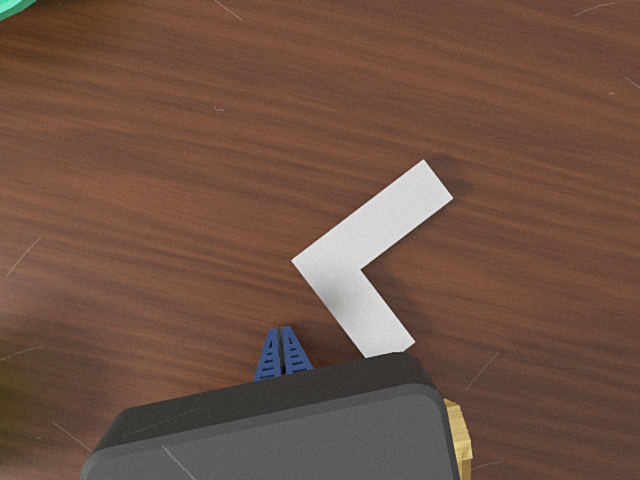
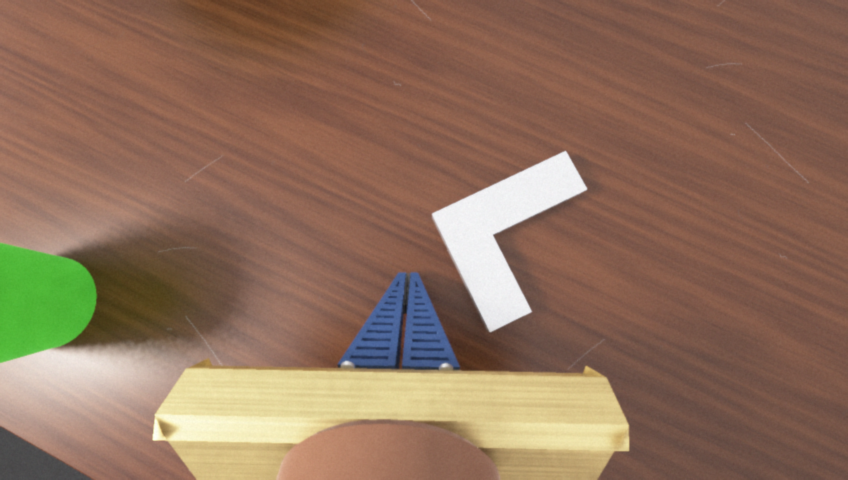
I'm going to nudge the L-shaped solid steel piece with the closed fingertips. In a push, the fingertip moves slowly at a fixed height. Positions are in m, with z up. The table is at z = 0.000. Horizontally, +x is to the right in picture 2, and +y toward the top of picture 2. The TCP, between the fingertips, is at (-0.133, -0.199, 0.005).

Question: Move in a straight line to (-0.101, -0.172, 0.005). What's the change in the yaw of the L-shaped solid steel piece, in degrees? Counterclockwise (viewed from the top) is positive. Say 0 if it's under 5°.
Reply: -11
